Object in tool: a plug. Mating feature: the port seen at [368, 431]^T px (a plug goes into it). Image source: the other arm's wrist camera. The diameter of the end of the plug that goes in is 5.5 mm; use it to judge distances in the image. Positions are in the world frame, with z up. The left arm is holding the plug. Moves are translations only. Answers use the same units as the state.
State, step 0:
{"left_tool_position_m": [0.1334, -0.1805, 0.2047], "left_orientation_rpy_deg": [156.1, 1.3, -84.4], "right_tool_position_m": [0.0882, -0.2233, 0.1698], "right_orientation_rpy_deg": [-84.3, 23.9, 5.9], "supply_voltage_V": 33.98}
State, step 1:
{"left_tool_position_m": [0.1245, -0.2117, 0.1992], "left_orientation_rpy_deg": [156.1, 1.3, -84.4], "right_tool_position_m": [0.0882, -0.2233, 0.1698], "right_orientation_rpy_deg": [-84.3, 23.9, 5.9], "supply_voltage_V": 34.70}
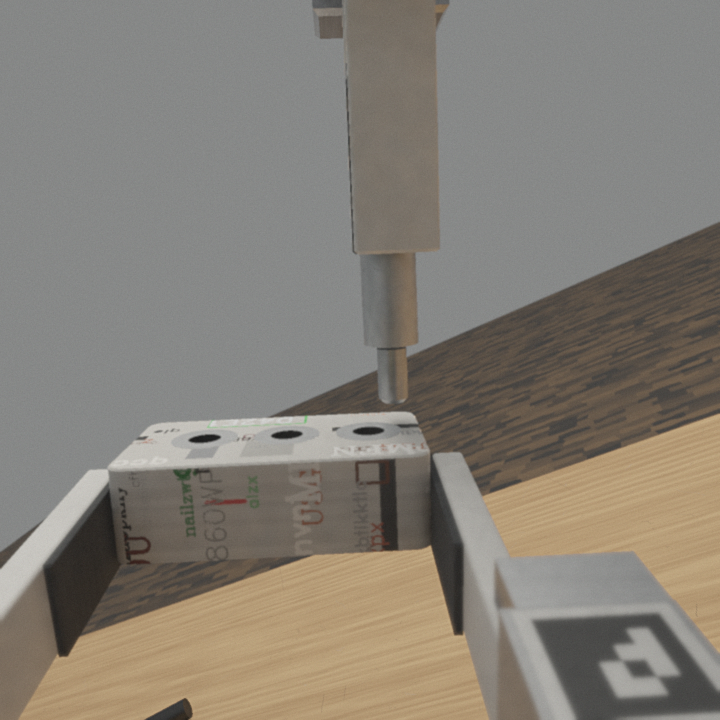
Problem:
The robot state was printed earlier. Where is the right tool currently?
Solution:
[0.0882, -0.2233, 0.1698]

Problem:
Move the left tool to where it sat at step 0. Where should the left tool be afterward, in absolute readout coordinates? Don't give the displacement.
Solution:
[0.1334, -0.1805, 0.2047]
